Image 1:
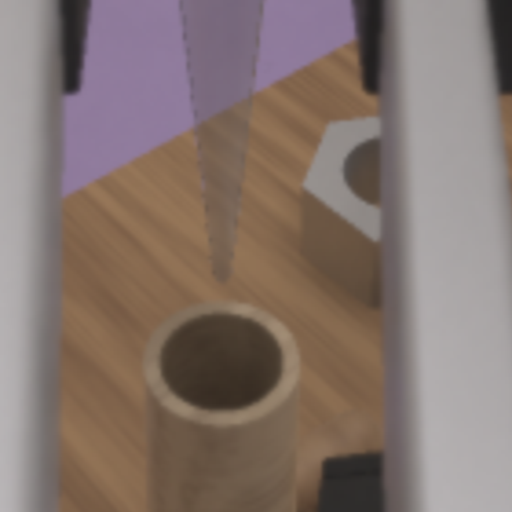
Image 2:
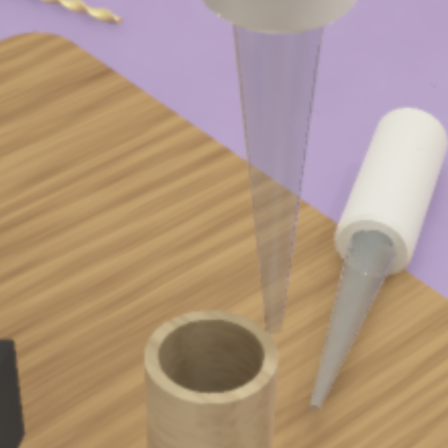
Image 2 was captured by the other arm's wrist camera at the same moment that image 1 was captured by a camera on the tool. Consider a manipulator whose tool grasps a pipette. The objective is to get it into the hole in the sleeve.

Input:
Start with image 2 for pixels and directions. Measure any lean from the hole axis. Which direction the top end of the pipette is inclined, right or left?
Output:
It is inclined to the left.
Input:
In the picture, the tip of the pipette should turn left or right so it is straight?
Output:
left
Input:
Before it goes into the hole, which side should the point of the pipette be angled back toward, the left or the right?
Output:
It should be angled back toward the left.
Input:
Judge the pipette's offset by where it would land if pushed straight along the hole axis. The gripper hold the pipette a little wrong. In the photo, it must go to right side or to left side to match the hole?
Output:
Left side
